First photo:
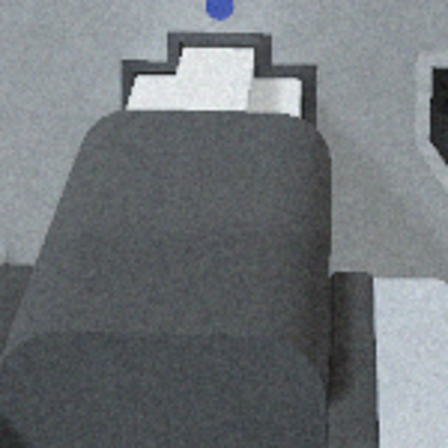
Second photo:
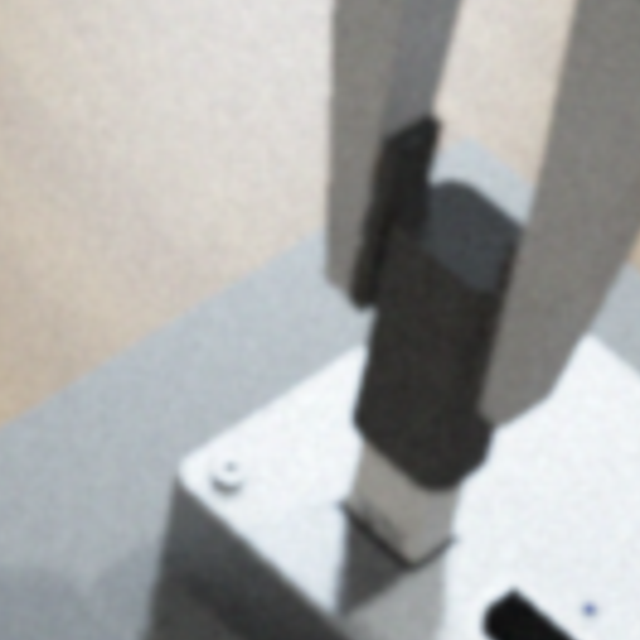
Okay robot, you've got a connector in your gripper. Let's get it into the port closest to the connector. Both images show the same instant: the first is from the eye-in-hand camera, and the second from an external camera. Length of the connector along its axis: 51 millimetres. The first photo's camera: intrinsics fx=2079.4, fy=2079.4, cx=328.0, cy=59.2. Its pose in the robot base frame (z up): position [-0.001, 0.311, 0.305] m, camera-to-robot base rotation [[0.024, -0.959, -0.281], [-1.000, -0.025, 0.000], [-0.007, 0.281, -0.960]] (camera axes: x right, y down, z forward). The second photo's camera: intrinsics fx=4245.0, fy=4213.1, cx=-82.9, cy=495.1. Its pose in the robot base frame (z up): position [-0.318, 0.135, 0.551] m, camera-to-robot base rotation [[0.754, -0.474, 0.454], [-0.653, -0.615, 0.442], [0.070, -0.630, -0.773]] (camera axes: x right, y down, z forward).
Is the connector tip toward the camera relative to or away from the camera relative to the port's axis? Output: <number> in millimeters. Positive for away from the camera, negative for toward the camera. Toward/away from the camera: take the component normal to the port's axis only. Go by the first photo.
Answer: 0
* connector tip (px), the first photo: [218, 121]
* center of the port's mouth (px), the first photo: [218, 122]
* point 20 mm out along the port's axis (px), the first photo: [200, 221]
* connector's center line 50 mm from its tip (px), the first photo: [159, 437]
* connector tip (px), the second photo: [398, 520]
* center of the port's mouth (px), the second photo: [397, 522]
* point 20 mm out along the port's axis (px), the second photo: [424, 414]
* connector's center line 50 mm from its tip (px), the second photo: [470, 237]
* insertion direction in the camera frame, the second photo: [-0.07, 0.63, 0.77]
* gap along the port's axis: 0 mm
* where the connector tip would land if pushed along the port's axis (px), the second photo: [397, 521]
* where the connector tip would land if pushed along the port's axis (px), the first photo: [218, 120]
